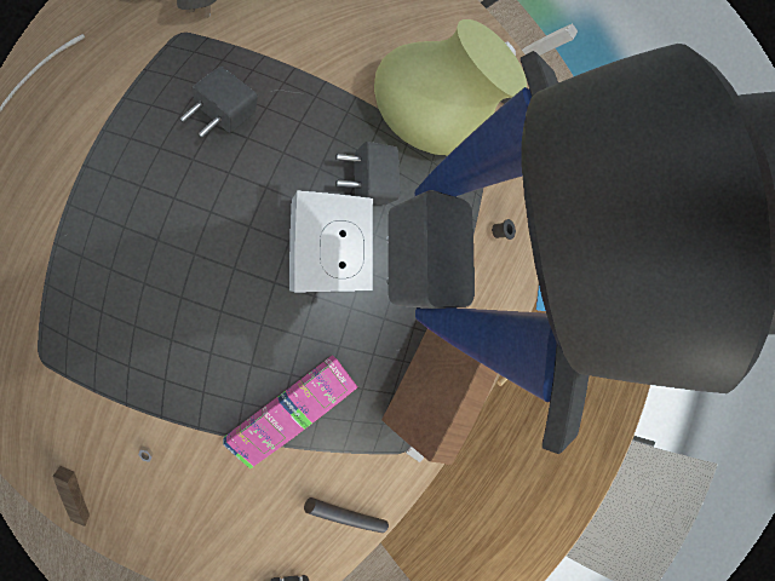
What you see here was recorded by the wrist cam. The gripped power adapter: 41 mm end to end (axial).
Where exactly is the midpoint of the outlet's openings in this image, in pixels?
[342, 249]
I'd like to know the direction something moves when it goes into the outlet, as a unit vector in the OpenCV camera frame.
[-0.48, -0.05, 0.88]
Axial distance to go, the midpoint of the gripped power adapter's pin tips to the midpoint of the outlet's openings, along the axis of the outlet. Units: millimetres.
44.7 mm
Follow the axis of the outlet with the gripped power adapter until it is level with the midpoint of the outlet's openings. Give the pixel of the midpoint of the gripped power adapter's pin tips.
[354, 264]
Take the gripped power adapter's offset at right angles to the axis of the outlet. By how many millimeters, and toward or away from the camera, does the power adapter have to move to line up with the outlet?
5.5 mm toward the camera.
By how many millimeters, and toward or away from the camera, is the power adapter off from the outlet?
5.5 mm away from the camera.
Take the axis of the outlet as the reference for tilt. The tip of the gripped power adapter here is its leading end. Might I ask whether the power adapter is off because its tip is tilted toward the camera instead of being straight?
Yes
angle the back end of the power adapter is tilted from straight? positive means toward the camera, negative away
-3.0°
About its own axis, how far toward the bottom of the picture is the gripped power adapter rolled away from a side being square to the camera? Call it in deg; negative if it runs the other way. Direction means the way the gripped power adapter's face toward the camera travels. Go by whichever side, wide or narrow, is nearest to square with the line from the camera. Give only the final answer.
-11.8
